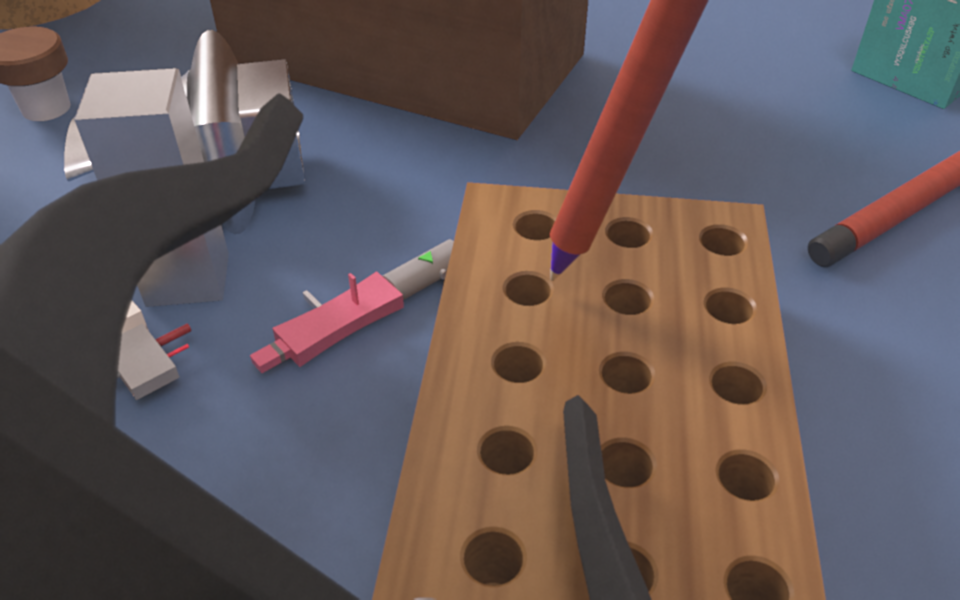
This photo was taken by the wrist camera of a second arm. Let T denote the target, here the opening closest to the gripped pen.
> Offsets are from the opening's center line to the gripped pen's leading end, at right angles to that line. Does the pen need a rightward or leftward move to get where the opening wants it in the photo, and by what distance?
Leftward, 5.5 mm

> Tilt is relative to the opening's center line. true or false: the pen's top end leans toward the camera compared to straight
false

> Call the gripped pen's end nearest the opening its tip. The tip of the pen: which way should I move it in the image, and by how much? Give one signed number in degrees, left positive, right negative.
-16°
